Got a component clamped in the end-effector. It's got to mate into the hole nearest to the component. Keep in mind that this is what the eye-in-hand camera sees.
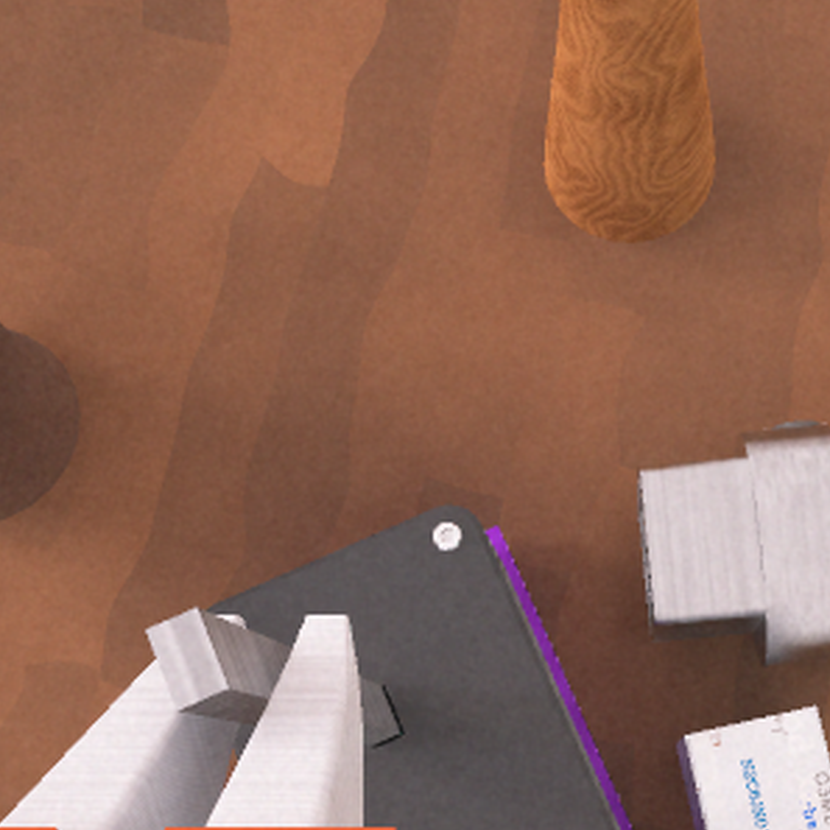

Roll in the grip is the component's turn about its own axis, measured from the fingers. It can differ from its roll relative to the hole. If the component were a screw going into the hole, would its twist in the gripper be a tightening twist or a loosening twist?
It would be a loosening twist of 24 degrees.
